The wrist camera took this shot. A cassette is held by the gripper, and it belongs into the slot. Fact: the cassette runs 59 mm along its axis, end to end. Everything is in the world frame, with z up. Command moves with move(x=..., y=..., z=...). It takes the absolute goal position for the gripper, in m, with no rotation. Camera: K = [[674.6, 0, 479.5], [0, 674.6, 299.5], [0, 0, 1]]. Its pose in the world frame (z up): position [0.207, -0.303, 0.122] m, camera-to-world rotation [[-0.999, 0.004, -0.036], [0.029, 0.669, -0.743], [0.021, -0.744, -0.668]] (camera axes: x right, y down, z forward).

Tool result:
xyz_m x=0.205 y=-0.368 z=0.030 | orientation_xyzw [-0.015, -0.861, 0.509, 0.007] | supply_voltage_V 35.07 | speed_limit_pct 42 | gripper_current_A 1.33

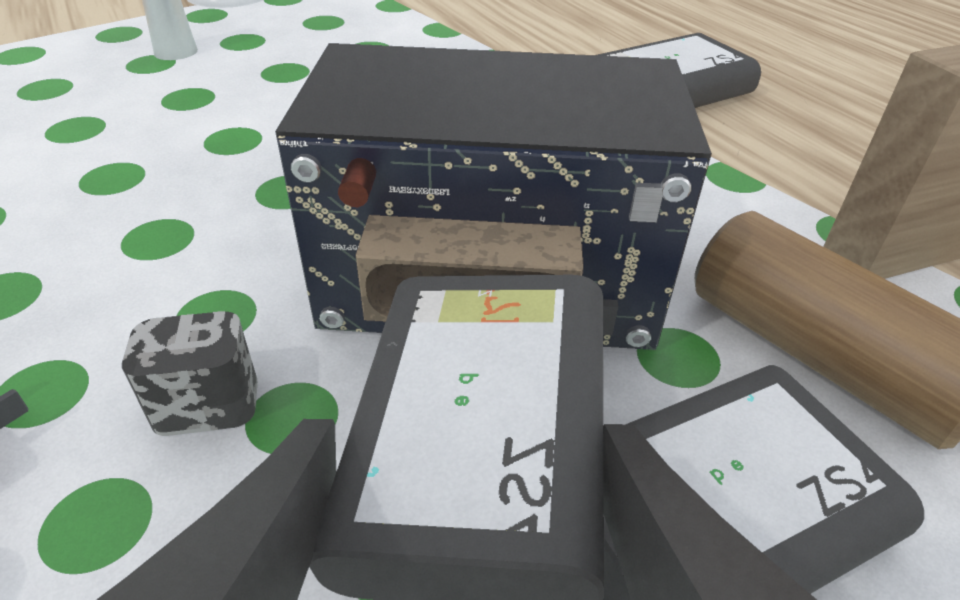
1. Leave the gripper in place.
move(x=0.205, y=-0.368, z=0.030)

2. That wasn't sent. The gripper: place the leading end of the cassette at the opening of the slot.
move(x=0.211, y=-0.372, z=0.028)
